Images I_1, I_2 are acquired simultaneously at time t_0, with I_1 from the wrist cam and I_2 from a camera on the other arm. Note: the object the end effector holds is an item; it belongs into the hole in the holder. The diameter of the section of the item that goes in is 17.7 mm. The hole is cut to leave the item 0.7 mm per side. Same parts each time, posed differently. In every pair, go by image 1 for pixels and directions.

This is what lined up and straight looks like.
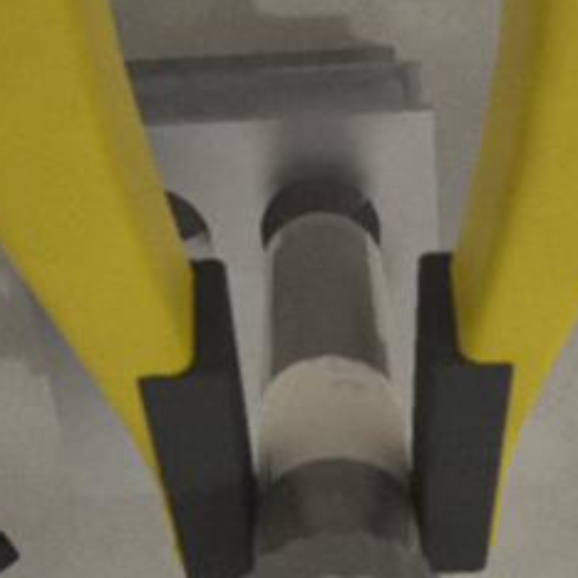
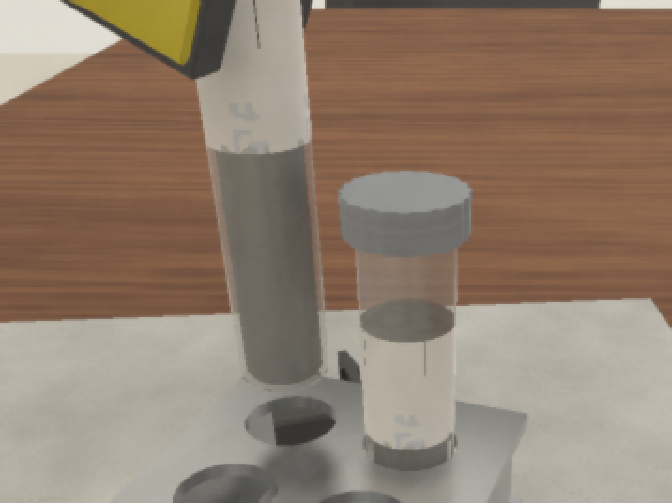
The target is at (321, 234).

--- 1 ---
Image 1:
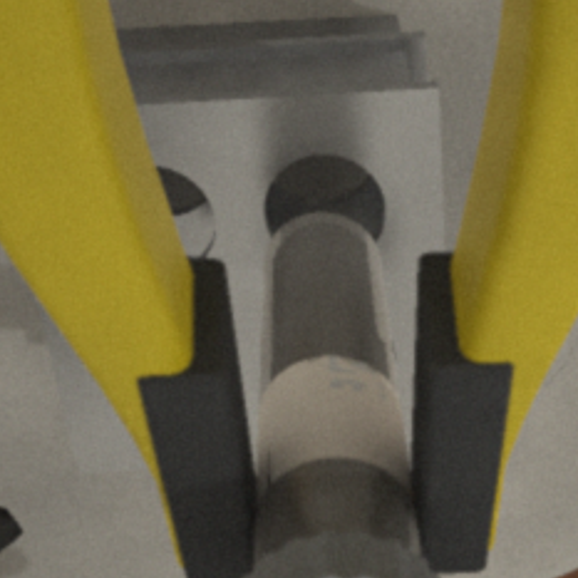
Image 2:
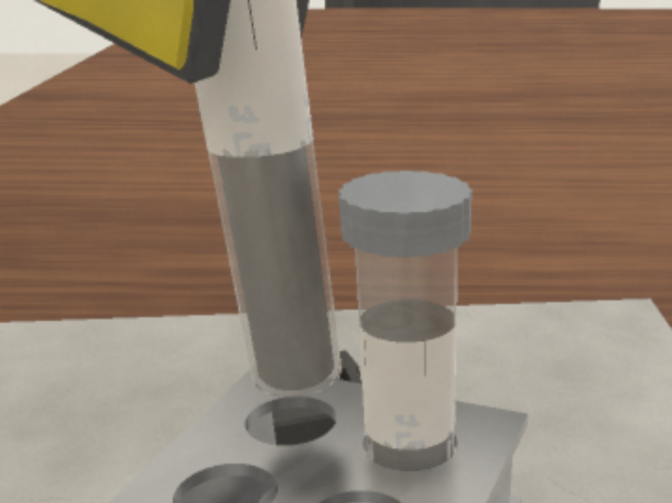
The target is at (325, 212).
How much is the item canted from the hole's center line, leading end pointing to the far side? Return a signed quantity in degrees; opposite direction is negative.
2.9
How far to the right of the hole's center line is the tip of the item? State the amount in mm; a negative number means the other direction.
-0.9
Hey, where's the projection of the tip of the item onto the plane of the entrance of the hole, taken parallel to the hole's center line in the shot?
(320, 231)
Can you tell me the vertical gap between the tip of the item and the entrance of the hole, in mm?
11.4 mm

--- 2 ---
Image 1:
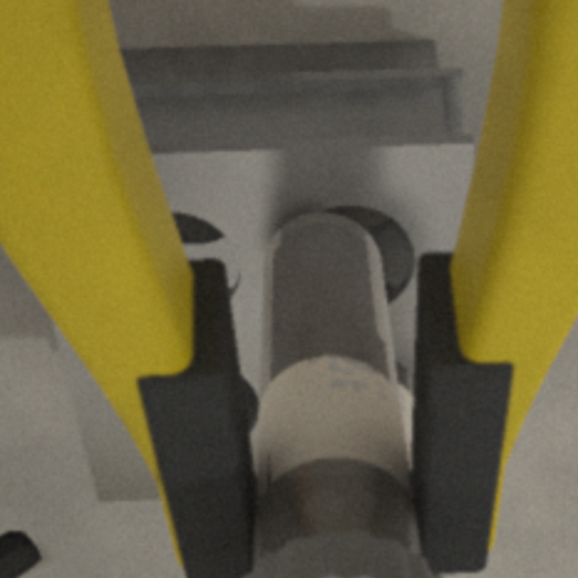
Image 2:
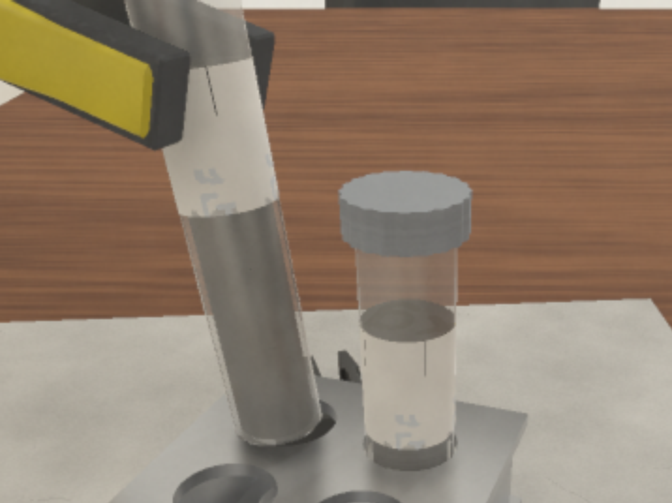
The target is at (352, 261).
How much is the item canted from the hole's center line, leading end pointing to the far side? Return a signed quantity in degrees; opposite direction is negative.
7.4
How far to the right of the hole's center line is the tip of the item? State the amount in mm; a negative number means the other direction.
-4.5
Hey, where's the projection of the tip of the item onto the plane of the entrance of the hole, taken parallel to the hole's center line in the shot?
(322, 260)
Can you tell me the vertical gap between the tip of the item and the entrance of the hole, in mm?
1.2 mm

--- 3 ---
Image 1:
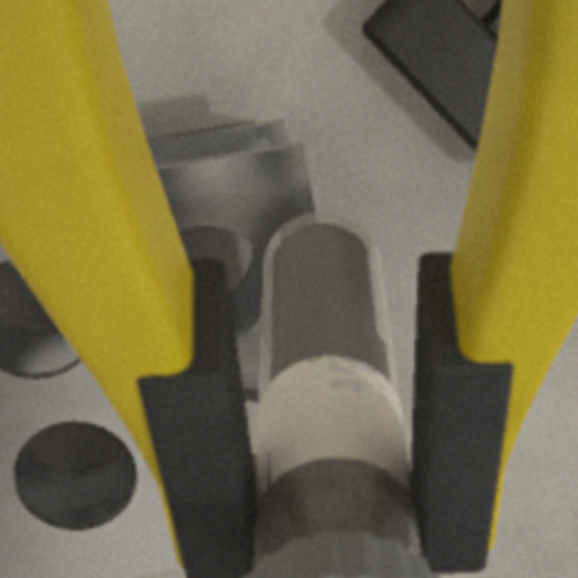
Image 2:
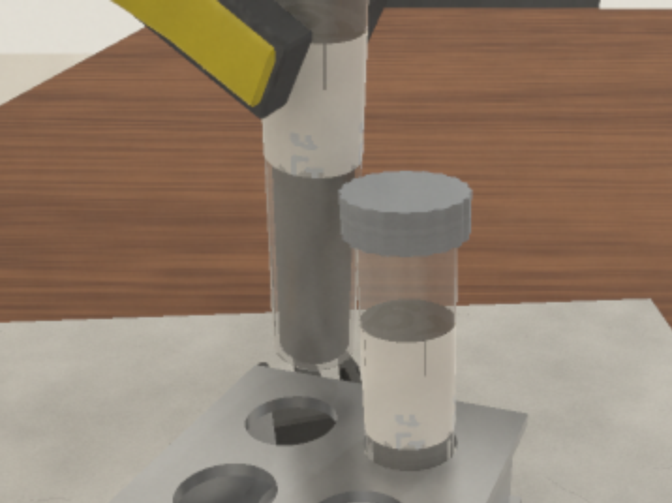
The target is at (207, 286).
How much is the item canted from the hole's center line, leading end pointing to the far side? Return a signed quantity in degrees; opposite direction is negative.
-7.0
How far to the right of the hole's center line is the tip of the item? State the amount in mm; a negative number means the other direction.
17.5
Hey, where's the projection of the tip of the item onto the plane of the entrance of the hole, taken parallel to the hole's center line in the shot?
(314, 252)
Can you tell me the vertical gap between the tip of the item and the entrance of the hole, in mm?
8.1 mm

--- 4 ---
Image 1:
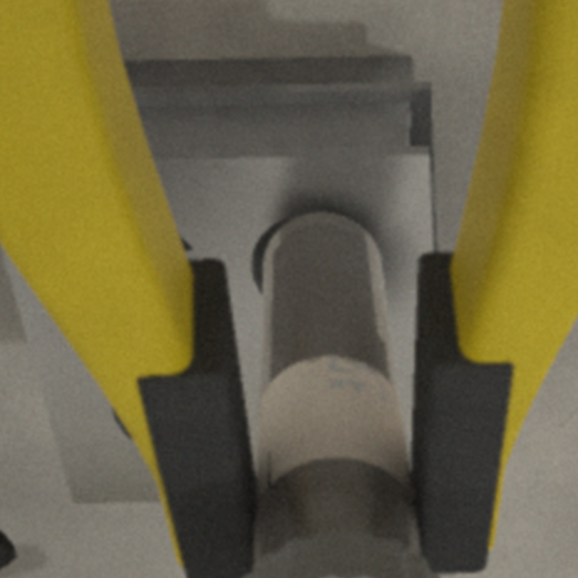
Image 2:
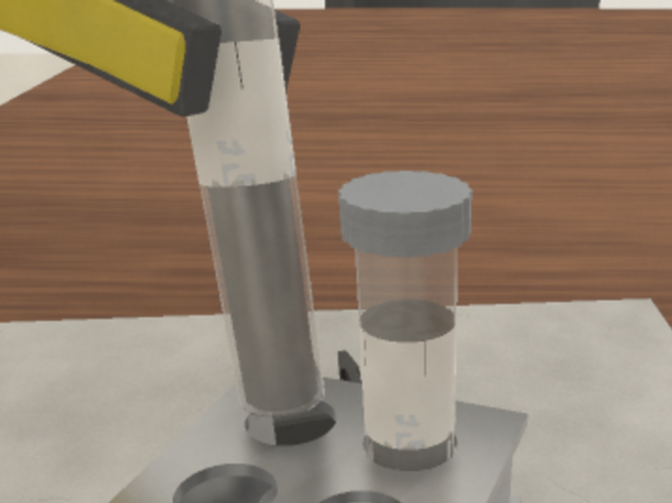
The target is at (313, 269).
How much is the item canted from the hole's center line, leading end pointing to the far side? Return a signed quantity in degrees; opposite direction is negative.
7.0
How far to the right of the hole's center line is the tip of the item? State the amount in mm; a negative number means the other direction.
1.3
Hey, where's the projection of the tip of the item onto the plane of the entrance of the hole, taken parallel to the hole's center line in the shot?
(324, 255)
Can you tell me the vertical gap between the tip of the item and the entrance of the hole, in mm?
2.9 mm
